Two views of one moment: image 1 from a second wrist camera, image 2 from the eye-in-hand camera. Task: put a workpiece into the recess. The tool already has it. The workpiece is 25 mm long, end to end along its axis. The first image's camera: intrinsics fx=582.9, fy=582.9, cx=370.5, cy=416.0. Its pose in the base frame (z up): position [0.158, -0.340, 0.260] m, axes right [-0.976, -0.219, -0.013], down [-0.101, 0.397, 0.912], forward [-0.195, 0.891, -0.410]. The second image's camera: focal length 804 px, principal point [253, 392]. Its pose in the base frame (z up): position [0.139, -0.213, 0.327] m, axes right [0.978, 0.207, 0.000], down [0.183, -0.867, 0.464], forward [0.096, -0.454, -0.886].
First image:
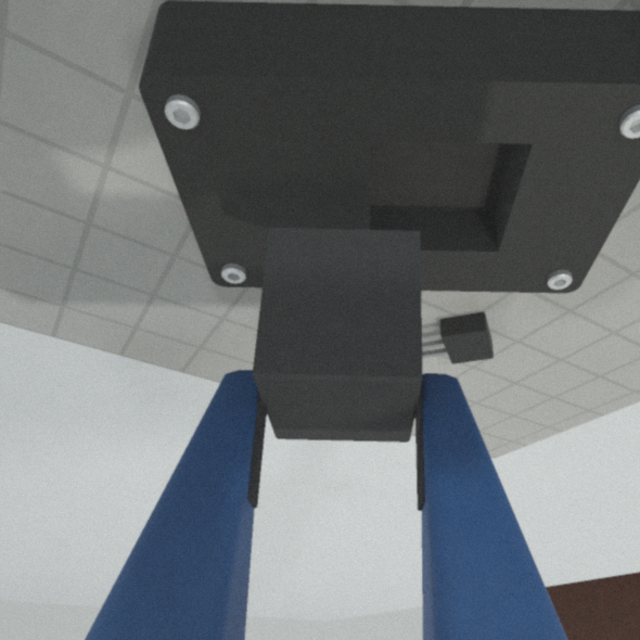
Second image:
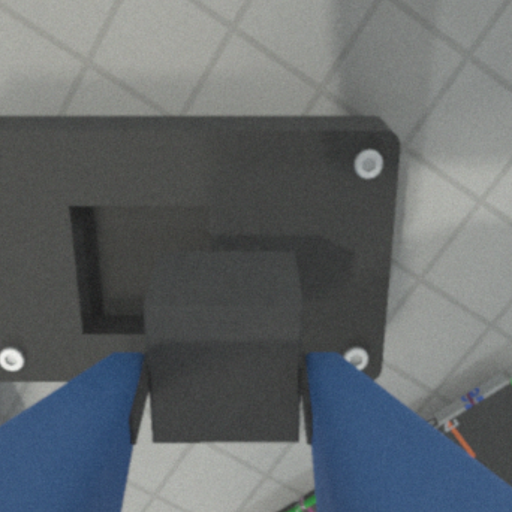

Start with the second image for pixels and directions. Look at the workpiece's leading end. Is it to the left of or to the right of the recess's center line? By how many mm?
16.1 mm right
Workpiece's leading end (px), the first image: [346, 274]
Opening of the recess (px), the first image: [442, 202]
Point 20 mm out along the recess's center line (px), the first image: [446, 296]
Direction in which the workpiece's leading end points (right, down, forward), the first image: [0.02, -0.91, 0.41]
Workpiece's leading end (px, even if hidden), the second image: [228, 312]
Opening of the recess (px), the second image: [143, 272]
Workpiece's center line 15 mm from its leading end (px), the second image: [226, 349]
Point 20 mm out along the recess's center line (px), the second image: [129, 312]
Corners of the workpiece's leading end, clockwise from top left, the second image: [163, 253], [290, 253], [288, 367], [169, 368]
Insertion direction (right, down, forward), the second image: [0.00, -0.46, 0.89]
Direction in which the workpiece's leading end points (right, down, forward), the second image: [-0.01, -0.46, 0.89]
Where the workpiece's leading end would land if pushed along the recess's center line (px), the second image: [230, 279]
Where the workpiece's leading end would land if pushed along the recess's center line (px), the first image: [349, 195]
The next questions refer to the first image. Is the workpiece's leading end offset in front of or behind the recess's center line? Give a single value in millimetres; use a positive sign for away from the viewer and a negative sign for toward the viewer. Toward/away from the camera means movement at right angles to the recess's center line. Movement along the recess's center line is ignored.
-2.2
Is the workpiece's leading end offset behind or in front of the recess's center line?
In front
